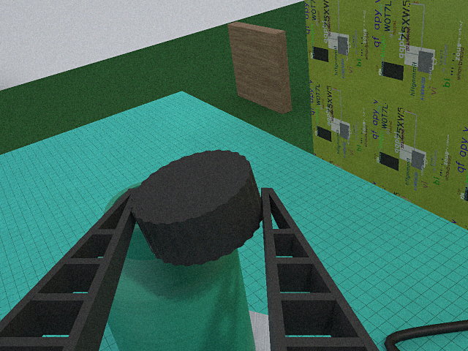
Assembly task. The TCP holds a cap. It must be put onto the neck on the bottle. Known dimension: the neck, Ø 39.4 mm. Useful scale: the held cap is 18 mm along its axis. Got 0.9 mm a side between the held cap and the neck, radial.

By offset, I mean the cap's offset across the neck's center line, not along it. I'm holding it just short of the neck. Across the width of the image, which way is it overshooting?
To the right.

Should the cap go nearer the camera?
No

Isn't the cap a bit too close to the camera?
Yes

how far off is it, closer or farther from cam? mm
closer, 34 mm

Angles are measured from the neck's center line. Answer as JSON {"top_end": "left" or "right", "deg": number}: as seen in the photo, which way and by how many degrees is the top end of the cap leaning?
{"top_end": "left", "deg": 8}

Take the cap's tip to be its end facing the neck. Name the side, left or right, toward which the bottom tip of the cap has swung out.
right

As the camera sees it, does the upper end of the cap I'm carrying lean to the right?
No
